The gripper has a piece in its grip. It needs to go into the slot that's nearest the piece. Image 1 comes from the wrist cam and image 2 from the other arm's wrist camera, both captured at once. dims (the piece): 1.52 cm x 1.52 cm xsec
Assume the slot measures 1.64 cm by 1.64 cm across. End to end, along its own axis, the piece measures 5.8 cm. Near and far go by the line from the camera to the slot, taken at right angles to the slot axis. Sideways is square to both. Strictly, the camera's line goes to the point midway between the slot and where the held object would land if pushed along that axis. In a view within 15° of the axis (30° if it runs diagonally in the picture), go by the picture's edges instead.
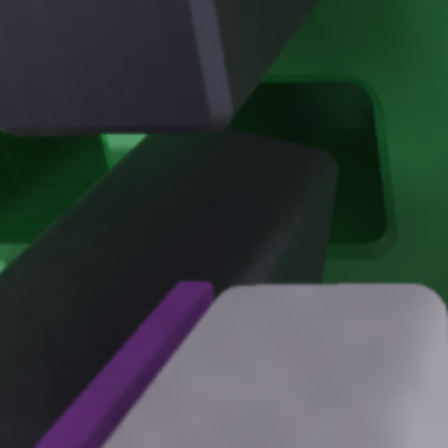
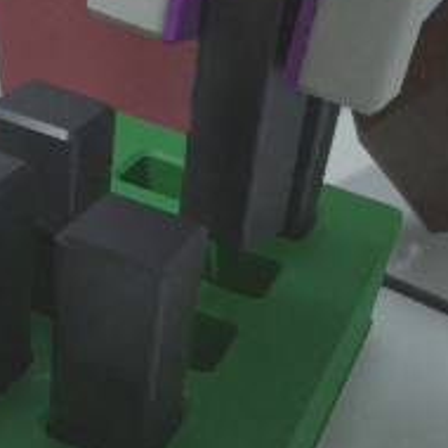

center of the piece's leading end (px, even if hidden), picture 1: (245, 208)
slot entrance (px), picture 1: (288, 171)
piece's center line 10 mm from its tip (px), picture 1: (200, 267)
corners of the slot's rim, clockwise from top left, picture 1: (183, 88), (367, 85), (387, 250), (214, 250)
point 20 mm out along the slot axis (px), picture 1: (216, 293)
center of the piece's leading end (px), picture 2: (230, 229)
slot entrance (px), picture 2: (234, 264)
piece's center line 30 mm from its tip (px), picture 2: (254, 64)
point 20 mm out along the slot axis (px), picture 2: (251, 166)
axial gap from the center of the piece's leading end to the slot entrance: 7 mm
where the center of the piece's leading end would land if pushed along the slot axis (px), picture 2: (224, 261)
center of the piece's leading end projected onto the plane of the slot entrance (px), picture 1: (267, 172)
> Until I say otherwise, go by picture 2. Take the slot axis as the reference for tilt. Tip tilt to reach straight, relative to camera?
3° away from the camera.
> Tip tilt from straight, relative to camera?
3° toward the camera.
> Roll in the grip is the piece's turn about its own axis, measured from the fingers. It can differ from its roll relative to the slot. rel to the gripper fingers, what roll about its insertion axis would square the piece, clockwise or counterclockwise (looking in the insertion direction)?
counterclockwise
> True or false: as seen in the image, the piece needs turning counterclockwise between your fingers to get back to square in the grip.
True
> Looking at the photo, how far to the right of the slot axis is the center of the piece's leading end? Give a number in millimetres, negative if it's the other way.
-2
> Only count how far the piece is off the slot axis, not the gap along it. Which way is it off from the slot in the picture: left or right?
Left
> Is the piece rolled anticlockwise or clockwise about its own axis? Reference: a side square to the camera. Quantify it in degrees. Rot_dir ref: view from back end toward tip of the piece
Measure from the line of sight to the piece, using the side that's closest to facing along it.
clockwise, 30°
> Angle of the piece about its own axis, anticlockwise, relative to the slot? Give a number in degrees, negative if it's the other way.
-14
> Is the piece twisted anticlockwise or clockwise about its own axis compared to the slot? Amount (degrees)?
clockwise, 14°
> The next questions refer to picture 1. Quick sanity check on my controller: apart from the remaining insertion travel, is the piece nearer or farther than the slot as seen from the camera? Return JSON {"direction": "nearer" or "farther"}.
{"direction": "farther"}
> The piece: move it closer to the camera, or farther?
Closer
